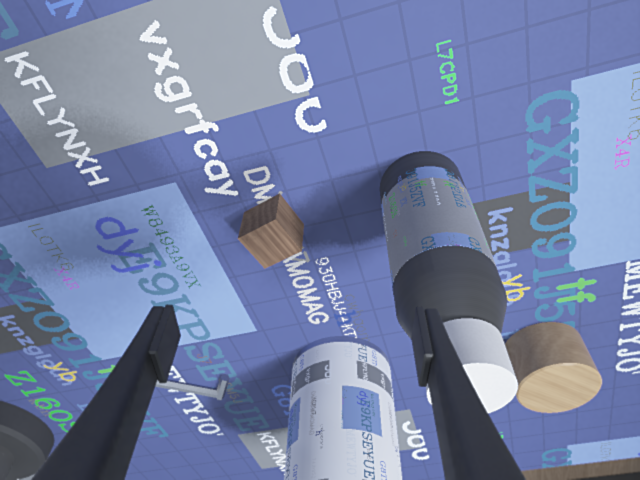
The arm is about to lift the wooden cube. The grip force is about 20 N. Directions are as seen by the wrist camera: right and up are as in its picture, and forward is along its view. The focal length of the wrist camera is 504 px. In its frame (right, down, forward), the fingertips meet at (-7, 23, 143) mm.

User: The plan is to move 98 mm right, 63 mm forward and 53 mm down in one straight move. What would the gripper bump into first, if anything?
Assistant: The bottle

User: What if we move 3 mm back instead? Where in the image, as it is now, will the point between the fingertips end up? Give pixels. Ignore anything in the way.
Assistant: (294, 322)

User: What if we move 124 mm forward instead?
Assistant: (306, 283)
